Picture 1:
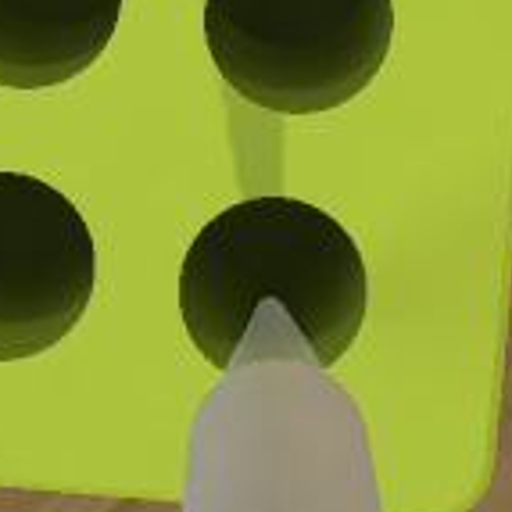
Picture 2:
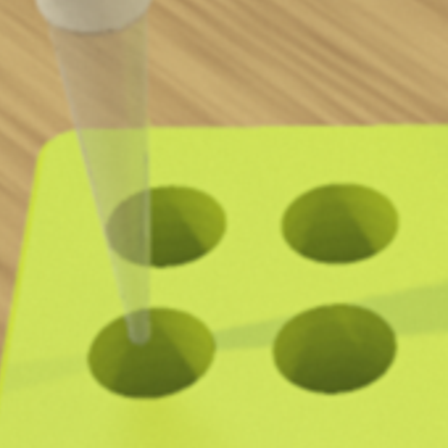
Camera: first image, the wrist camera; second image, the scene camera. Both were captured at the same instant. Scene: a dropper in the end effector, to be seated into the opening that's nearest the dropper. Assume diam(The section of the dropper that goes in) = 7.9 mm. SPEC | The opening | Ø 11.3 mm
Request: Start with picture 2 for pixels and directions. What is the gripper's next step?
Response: It's lined up and straight, so slide it straight in.
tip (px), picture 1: (270, 310)
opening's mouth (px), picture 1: (273, 291)
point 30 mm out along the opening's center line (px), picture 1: (279, 394)
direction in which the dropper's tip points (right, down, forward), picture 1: [-0.02, 0.01, 1.00]
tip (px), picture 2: (140, 337)
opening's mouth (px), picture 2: (151, 352)
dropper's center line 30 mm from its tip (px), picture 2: (106, 86)
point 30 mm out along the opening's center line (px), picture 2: (115, 104)
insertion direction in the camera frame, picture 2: [-0.08, 0.73, 0.68]
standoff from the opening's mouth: 2 mm
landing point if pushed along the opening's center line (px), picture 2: (142, 351)
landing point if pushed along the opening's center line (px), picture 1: (269, 304)
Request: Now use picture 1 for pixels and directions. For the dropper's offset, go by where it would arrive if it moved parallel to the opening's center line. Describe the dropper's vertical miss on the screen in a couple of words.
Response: Too far down
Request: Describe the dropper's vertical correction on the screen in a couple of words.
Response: Move it up
